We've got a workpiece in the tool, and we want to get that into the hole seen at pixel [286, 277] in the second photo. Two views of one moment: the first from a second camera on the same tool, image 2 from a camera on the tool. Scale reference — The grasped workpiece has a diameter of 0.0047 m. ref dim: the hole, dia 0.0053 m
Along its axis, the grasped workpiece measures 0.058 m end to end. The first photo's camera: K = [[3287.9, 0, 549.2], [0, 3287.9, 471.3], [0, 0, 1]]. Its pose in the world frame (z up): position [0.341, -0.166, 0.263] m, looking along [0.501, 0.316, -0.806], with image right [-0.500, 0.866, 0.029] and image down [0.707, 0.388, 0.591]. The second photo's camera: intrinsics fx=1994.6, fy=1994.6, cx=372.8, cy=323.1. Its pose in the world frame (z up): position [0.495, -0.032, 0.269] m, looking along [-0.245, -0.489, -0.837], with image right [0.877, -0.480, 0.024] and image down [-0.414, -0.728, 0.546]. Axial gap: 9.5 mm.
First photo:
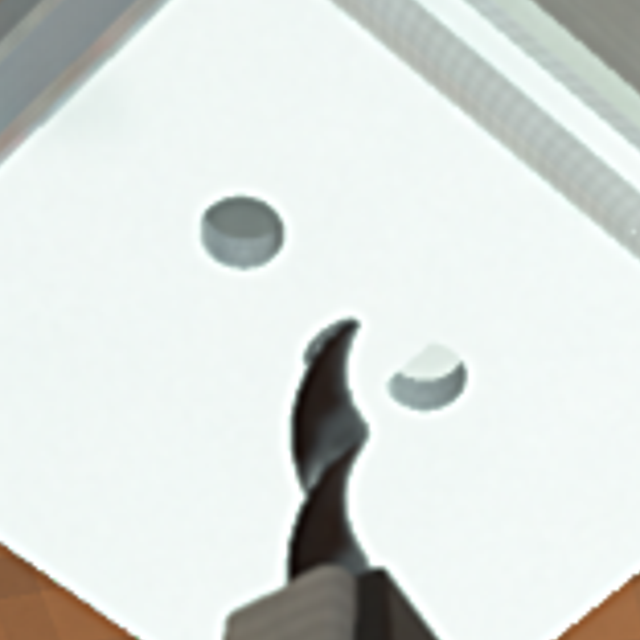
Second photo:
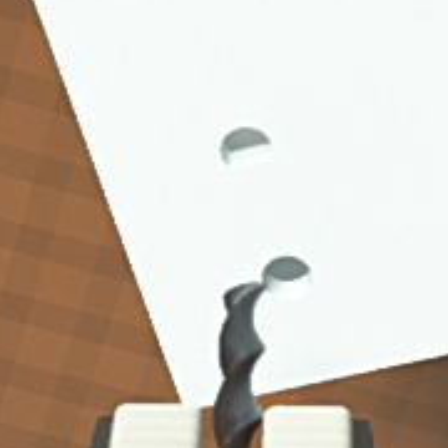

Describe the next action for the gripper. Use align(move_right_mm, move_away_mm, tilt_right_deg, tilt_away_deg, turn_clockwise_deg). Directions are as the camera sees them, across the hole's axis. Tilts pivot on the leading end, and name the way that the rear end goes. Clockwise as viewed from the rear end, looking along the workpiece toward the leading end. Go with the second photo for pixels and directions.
align(4.1, 4.0, 0, 3, 0)
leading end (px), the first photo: (331,342)
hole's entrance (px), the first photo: (241,232)
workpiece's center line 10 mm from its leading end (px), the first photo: (330,449)
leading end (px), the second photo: (244,292)
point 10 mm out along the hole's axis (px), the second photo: (285,331)
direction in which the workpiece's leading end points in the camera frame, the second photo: [-0.03, -0.51, 0.86]
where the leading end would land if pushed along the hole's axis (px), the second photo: (247,242)
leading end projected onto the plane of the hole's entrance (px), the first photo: (335,254)
